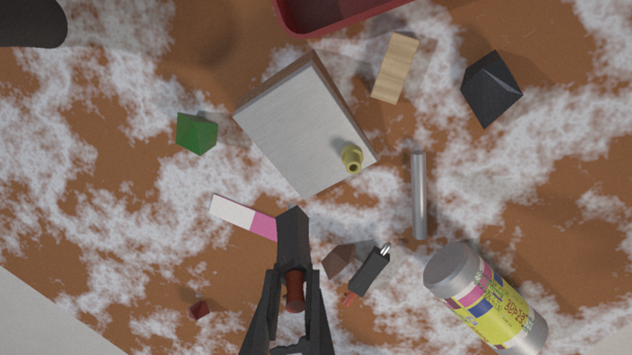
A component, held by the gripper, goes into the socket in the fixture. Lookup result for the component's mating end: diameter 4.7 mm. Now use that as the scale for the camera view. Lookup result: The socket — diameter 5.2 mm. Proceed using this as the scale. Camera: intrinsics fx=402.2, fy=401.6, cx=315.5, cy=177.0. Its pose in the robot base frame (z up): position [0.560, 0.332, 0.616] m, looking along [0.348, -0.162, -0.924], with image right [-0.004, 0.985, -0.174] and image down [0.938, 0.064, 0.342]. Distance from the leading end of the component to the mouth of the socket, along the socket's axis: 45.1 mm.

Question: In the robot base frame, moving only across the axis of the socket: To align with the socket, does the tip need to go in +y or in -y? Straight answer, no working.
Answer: +y
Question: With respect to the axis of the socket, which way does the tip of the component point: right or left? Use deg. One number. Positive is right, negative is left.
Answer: -4.6
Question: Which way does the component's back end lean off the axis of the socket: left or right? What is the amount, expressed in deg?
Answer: Right, 4.6 degrees
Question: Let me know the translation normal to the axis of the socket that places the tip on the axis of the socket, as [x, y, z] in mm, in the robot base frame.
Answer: [8.5, 32.1, -7.7]
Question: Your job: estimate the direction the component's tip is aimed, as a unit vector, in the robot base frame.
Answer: [-0.26, -0.24, -0.93]
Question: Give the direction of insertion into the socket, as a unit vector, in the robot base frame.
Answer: [-0.25, -0.16, -0.95]
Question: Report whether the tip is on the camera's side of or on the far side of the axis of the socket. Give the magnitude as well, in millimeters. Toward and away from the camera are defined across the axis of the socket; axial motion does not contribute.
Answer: Camera's side, 10 mm
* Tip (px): (291, 204)
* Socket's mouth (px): (353, 167)
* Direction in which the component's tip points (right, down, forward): [-0.07, -0.58, 0.81]
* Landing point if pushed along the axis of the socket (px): (296, 154)
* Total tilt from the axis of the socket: 4.7 degrees
